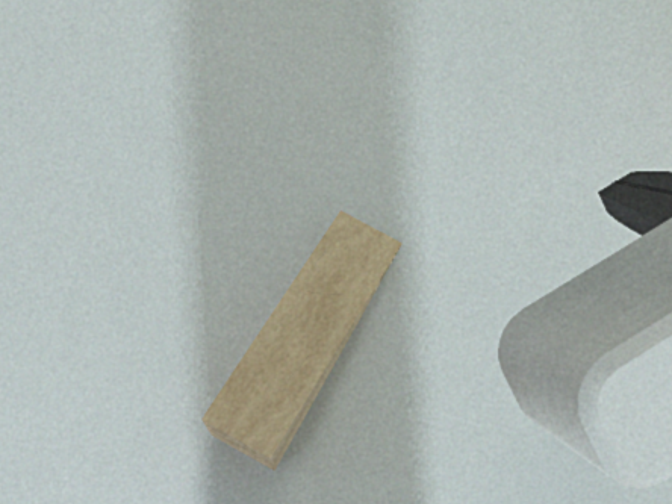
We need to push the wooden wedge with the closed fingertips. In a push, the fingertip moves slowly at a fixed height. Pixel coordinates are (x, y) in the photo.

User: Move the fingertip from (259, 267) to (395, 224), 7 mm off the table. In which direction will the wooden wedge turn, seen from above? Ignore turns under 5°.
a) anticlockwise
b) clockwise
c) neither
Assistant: b
